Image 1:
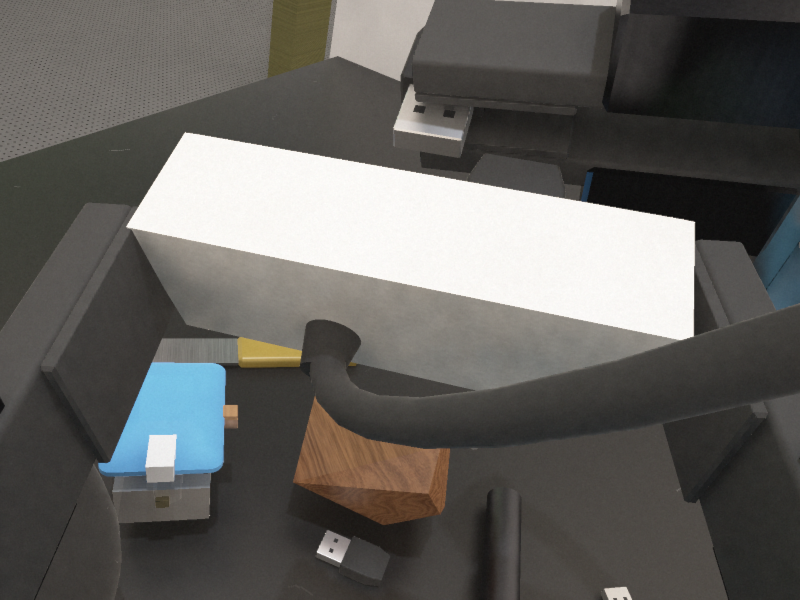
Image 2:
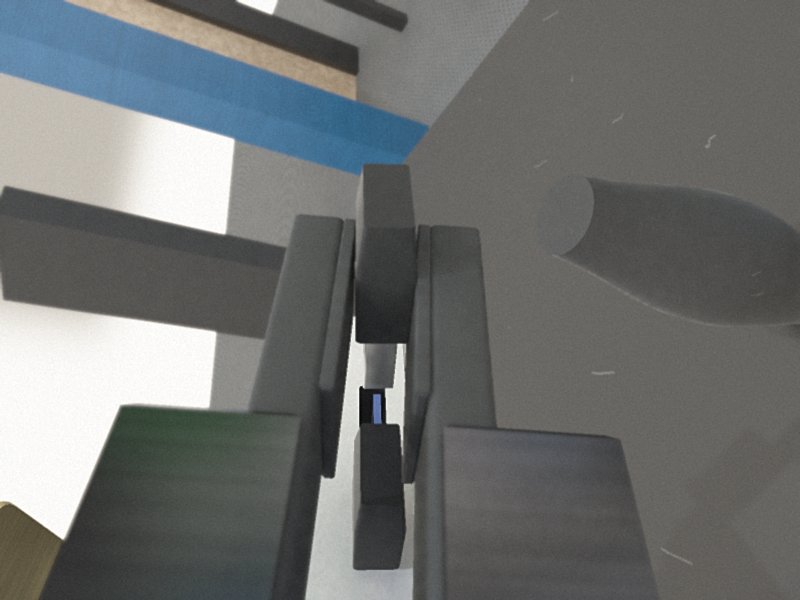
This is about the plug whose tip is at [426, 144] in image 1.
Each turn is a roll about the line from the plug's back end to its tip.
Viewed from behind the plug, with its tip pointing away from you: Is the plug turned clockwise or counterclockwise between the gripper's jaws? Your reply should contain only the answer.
counterclockwise
